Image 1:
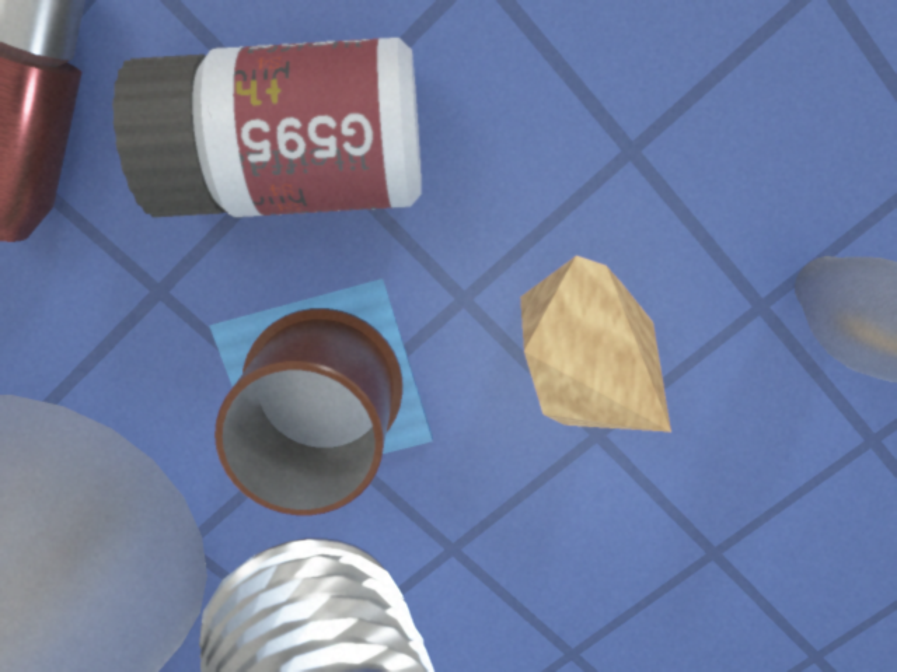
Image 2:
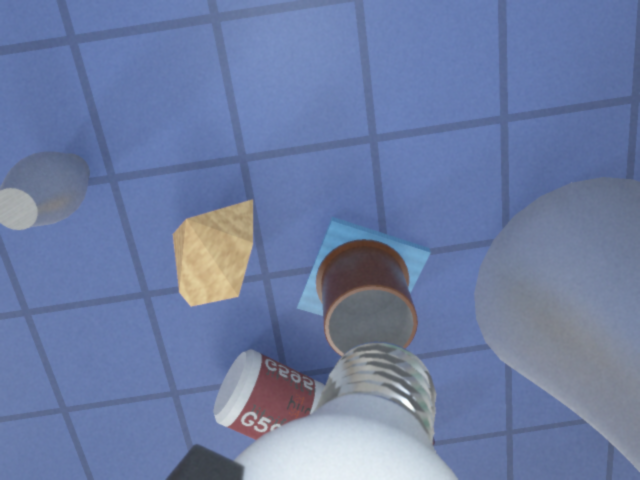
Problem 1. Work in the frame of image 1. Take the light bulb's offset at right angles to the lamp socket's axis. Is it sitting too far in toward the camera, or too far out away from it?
Too far out away from it
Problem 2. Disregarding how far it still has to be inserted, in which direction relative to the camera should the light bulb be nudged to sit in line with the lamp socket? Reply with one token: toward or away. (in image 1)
toward
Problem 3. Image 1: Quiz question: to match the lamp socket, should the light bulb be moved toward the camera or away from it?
Toward it
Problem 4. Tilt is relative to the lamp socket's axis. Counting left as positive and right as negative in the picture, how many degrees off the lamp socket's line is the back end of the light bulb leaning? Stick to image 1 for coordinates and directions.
-17°
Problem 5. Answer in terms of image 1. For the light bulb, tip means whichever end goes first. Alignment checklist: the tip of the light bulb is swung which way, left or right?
left
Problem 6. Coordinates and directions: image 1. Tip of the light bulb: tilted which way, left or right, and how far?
17° to the left
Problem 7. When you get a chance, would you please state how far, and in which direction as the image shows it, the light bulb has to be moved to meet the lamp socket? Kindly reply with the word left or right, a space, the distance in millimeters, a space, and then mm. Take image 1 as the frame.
left 9.2 mm
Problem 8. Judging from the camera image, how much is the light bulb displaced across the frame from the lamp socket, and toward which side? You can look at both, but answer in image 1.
9.2 mm toward the right
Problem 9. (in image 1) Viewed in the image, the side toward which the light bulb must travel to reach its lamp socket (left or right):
Left
